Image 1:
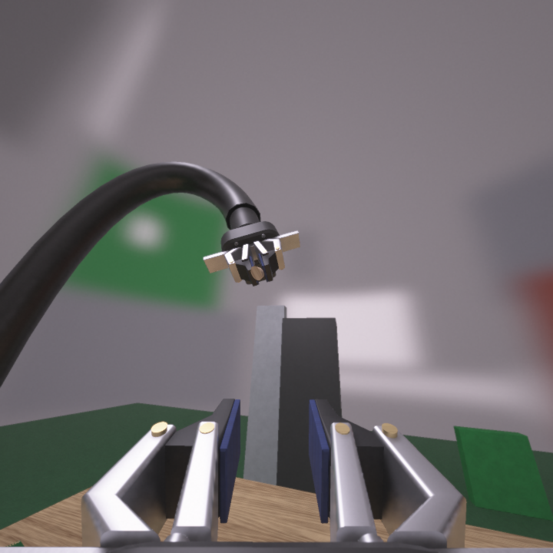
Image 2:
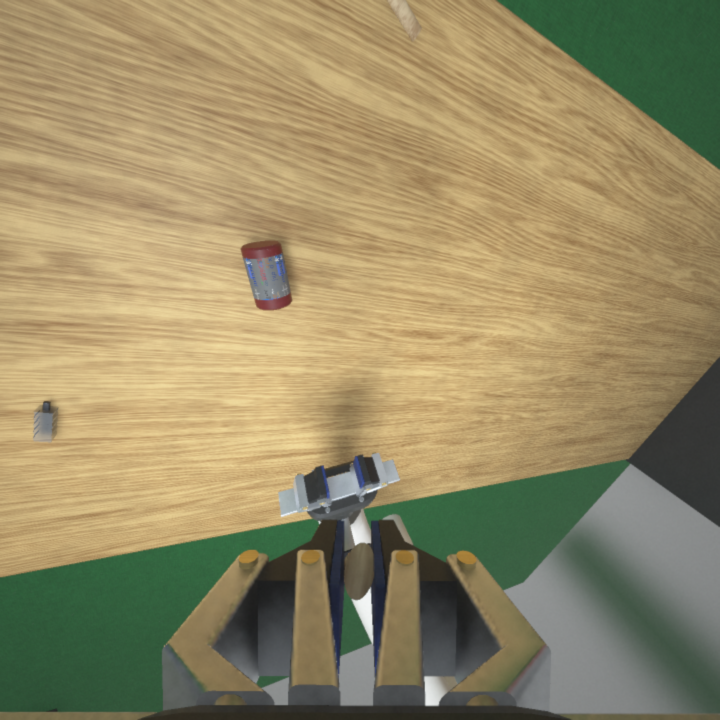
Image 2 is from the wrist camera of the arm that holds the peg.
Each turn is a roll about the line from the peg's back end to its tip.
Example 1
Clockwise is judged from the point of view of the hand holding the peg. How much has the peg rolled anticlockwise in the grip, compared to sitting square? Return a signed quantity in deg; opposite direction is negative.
-12.0
